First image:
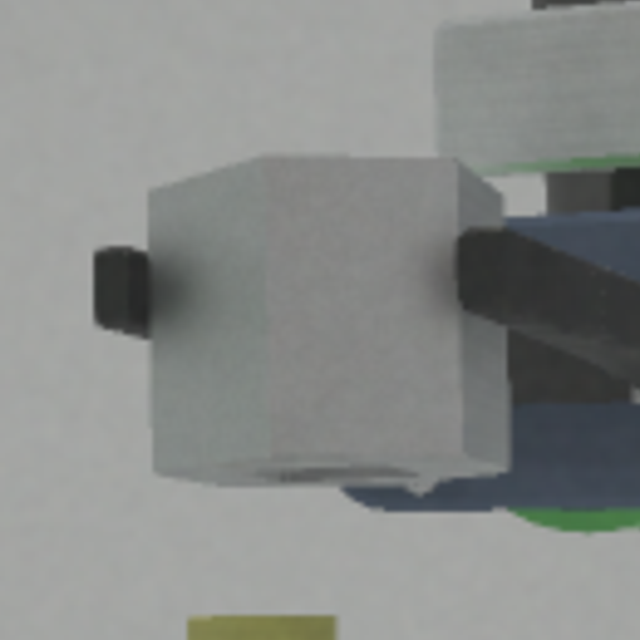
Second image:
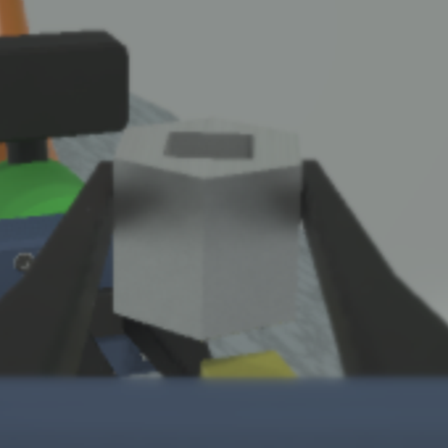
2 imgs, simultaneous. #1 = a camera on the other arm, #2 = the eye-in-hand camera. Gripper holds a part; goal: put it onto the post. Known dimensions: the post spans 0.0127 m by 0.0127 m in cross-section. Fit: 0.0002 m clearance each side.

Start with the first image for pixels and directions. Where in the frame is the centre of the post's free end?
(262, 615)
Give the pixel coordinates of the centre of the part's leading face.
(333, 474)
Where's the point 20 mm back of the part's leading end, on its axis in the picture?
(328, 238)
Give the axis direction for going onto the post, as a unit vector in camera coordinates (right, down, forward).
[0.01, 1.00, 0.01]
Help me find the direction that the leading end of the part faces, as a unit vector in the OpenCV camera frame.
[0.02, 1.00, 0.00]
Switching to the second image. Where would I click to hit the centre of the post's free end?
(251, 373)
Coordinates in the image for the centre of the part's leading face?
(206, 295)
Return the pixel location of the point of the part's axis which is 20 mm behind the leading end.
(209, 169)
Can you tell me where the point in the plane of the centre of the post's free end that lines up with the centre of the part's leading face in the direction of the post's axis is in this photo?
(205, 367)
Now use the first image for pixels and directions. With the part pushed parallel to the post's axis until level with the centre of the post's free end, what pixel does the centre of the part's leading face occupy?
(335, 614)
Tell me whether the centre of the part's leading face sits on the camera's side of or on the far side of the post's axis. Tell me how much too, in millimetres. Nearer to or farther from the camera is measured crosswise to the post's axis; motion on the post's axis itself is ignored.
camera's side, 3.7 mm
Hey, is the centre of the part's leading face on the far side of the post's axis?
no
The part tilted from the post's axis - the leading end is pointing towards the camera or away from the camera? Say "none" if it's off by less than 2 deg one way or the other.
none
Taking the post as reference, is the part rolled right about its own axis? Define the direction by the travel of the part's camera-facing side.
no
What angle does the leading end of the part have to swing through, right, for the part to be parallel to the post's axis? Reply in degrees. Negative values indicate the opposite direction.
0
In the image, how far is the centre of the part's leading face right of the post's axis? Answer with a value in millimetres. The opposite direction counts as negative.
+6.3
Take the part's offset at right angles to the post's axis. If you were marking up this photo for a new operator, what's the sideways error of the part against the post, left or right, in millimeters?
Right, 6.3 mm
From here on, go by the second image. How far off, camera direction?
1.5 mm too far from the camera.
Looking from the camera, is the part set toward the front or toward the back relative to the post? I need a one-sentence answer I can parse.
It is set toward the back.
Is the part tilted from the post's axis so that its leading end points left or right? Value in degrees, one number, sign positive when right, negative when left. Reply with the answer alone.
-1
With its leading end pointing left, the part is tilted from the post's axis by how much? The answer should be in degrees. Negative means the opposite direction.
+1
